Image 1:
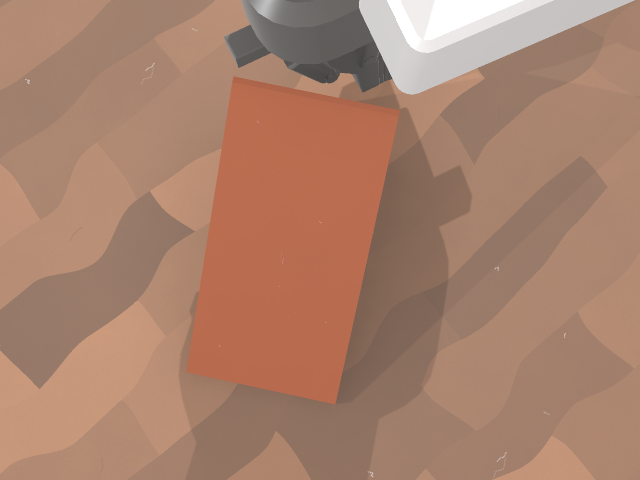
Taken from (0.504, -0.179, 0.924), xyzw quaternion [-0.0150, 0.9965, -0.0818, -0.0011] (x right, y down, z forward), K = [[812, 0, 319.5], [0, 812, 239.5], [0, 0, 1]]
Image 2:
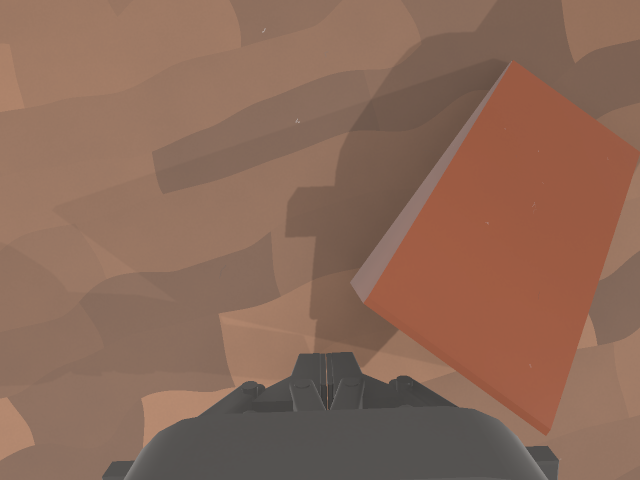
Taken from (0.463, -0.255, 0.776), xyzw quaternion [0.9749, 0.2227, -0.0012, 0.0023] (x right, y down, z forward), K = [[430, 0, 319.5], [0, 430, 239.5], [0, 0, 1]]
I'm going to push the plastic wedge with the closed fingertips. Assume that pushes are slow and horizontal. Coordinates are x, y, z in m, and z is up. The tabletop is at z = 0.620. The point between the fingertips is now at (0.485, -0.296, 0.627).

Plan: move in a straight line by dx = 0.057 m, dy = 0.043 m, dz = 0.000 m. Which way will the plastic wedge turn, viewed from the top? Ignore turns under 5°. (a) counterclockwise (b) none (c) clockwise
a

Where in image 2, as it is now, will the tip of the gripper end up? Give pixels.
(529, 333)
